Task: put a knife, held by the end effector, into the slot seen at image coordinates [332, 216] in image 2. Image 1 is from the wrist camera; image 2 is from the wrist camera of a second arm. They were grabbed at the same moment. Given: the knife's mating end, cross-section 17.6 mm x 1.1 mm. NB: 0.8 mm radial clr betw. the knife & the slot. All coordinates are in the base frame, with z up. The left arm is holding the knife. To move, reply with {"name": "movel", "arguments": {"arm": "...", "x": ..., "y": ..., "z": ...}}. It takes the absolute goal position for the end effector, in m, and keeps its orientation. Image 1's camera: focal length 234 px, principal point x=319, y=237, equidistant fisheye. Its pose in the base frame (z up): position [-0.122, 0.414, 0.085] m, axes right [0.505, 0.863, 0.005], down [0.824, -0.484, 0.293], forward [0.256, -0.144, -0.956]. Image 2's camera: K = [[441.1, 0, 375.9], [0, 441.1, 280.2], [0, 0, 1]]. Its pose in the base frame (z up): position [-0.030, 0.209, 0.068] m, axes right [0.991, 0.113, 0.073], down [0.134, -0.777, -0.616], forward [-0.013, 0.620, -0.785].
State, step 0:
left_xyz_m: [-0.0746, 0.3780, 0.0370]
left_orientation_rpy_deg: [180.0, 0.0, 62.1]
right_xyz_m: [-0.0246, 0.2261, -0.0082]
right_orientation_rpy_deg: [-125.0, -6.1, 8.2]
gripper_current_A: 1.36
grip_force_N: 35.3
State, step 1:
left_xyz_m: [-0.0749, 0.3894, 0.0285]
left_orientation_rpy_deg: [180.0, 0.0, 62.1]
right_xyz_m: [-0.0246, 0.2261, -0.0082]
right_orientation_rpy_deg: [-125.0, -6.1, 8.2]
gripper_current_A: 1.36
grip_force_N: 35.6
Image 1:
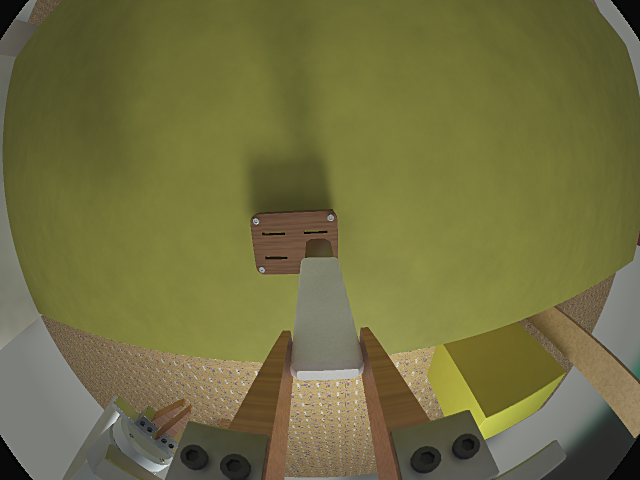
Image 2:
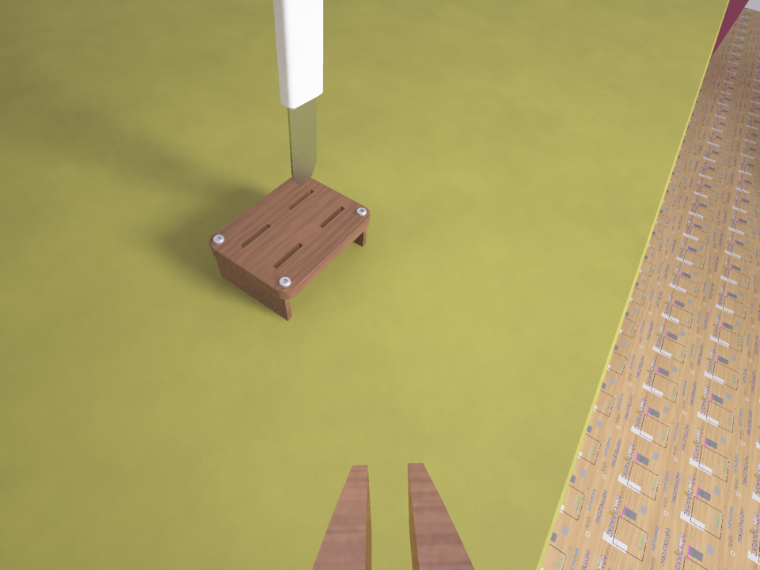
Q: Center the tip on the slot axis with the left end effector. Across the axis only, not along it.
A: {"name": "movel", "arguments": {"arm": "left", "x": -0.0588, "y": 0.3786, "z": 0.0285}}

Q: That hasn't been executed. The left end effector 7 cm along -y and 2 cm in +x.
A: {"name": "movel", "arguments": {"arm": "left", "x": -0.0549, "y": 0.3194, "z": 0.0285}}
